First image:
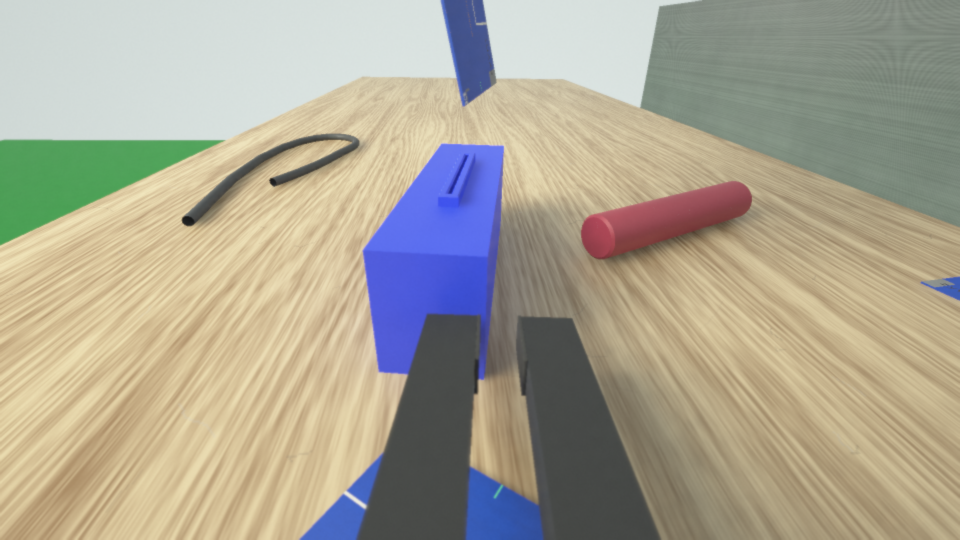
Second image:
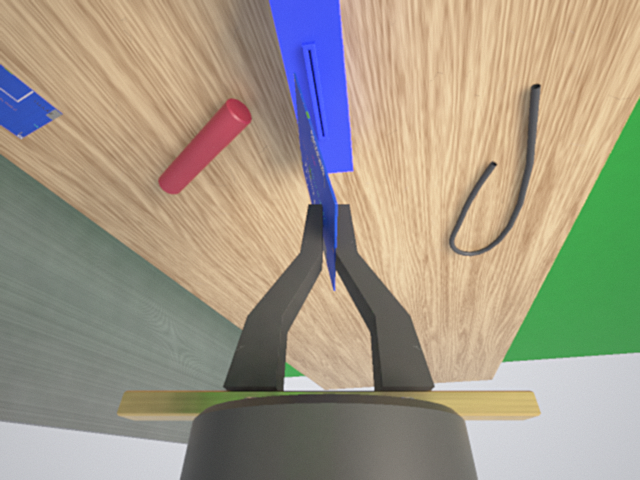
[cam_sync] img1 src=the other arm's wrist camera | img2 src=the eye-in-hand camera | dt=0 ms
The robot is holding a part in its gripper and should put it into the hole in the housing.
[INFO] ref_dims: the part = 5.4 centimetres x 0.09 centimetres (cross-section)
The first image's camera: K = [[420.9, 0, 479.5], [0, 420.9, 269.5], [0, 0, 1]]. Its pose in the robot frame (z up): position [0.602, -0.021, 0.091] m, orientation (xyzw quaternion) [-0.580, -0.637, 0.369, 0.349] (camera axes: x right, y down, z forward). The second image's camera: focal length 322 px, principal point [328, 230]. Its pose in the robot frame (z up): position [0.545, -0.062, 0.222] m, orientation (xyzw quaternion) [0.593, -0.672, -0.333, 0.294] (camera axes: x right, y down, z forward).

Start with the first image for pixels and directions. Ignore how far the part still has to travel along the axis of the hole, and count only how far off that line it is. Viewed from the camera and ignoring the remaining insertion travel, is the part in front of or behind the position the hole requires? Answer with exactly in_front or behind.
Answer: in_front
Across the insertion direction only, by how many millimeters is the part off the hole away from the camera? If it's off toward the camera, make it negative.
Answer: -4.4 mm
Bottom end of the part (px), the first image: [482, 93]
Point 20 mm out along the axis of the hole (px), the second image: [316, 118]
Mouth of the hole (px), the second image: [317, 98]
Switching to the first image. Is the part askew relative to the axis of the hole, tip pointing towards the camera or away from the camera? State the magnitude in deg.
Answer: 1° towards
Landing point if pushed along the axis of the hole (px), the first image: [480, 174]
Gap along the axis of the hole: 28.5 mm
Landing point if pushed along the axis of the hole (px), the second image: [301, 95]
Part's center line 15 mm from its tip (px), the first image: [473, 44]
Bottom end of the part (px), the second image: [298, 124]
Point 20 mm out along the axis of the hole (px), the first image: [459, 116]
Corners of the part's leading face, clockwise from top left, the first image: [463, 106], [494, 83], [496, 83], [466, 105]
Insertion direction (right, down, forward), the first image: [-0.02, 0.87, 0.48]
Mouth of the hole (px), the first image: [459, 170]
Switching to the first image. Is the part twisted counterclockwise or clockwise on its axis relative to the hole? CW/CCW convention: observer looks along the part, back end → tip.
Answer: Clockwise
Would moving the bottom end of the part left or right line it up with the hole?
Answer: Left
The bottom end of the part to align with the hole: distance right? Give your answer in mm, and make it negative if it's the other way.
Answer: -8.2
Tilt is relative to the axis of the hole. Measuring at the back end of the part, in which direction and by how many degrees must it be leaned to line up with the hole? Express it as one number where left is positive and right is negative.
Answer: -12°
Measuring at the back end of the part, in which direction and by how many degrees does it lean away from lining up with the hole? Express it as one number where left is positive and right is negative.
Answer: +12°
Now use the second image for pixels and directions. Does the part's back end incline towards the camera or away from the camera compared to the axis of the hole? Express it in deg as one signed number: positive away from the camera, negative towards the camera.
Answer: -3
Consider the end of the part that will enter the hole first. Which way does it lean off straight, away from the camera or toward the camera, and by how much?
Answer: Away from the camera, 3°
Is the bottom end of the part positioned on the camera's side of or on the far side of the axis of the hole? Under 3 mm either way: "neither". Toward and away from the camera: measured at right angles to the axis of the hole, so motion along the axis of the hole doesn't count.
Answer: neither
